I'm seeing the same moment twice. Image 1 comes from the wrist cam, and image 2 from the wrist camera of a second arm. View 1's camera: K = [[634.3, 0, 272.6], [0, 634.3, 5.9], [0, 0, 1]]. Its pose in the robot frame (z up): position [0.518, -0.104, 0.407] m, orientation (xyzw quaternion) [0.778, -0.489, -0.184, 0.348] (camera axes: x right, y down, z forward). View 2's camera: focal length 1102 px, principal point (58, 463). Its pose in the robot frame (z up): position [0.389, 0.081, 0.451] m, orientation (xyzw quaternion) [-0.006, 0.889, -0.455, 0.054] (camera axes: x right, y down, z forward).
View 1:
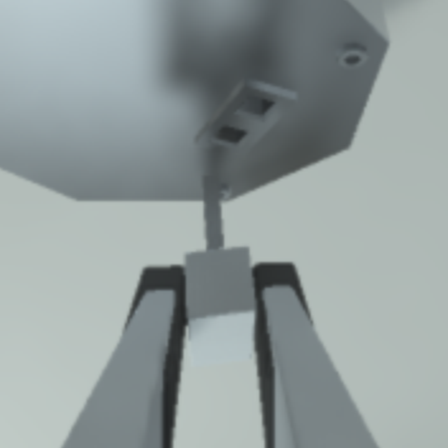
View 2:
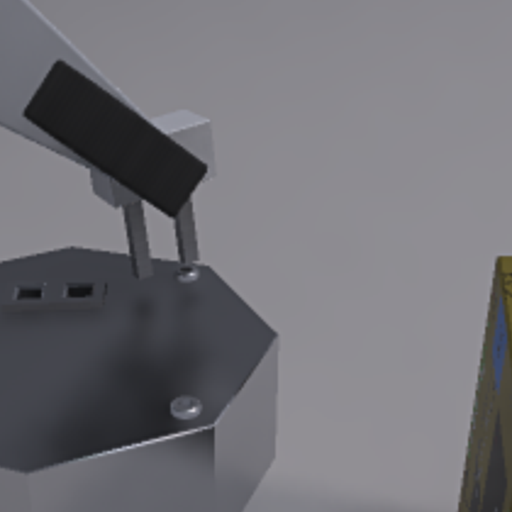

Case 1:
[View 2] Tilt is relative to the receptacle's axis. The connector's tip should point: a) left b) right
a
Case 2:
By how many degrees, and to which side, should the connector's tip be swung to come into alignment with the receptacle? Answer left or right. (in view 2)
6 degrees, left
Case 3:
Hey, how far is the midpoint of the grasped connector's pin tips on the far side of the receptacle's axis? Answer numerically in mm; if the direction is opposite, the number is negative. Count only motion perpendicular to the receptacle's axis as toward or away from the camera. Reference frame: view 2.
2.3
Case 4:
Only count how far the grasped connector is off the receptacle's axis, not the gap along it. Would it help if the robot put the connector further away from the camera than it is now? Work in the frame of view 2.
No
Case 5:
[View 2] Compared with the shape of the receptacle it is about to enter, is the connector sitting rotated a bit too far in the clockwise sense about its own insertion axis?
No
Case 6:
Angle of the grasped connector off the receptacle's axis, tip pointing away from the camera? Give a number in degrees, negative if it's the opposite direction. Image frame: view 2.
-3
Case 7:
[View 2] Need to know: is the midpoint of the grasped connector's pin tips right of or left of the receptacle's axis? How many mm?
26.9 mm right
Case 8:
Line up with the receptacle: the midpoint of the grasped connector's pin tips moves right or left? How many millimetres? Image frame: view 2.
26.9 mm left
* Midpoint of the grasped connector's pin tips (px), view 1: (210, 194)
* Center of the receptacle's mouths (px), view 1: (243, 123)
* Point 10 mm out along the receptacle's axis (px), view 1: (245, 165)
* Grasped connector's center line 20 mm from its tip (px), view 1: (217, 276)
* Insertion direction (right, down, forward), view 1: [-0.05, -0.72, 0.69]
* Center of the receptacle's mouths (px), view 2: (54, 290)
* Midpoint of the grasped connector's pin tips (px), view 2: (166, 267)
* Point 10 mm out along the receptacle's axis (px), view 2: (50, 252)
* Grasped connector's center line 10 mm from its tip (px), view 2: (160, 228)
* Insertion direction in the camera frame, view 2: [0.09, 0.81, 0.58]
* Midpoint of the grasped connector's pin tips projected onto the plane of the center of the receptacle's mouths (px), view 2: (166, 277)
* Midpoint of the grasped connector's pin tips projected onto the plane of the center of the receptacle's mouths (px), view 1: (210, 184)
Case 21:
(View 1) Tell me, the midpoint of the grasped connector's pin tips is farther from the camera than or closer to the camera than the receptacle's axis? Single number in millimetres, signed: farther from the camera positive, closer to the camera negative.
26.0
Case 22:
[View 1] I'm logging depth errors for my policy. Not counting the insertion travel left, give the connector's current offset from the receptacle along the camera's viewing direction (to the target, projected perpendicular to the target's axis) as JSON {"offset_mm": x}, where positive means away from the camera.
{"offset_mm": 26.0}
